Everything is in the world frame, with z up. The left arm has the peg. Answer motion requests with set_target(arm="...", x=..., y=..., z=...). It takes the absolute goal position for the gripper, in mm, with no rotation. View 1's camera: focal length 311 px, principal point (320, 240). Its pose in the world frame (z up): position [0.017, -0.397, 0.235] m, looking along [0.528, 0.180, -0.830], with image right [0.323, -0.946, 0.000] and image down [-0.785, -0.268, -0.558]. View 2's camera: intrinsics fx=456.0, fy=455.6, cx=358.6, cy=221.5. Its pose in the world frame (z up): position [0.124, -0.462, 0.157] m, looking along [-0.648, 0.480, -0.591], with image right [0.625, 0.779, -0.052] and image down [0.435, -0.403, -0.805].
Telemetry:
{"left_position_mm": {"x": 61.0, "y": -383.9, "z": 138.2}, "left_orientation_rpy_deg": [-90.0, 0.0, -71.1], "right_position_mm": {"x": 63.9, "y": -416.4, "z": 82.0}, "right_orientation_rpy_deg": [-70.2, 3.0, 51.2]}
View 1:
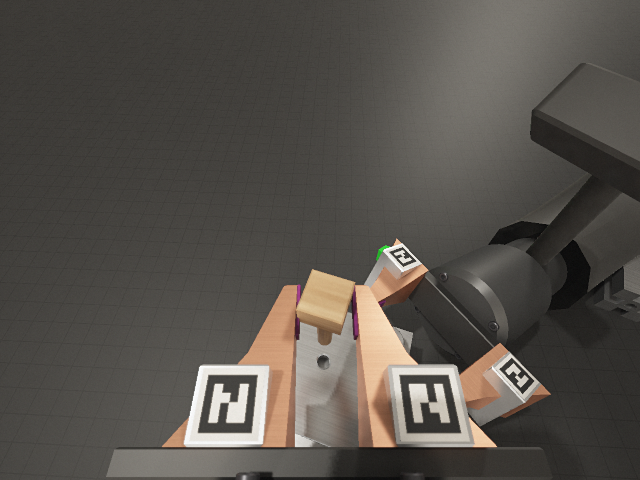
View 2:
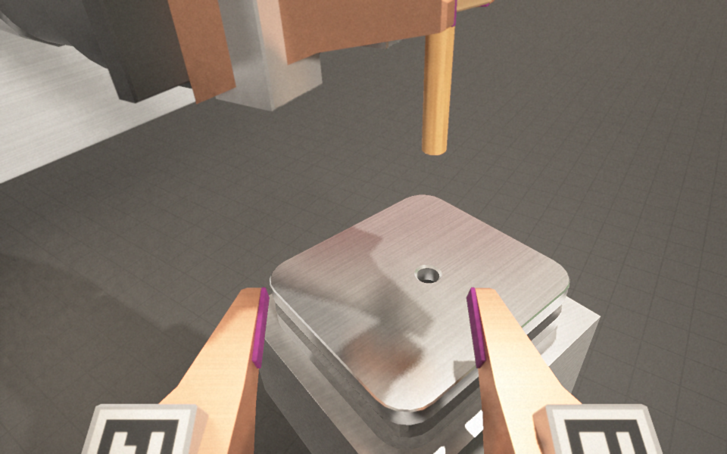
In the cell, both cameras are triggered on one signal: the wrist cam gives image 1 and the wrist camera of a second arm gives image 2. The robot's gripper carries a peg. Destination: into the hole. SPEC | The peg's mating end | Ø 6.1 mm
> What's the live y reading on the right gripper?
-416.4 mm
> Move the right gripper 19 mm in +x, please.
set_target(arm="right", x=82.9, y=-416.4, z=82.0)
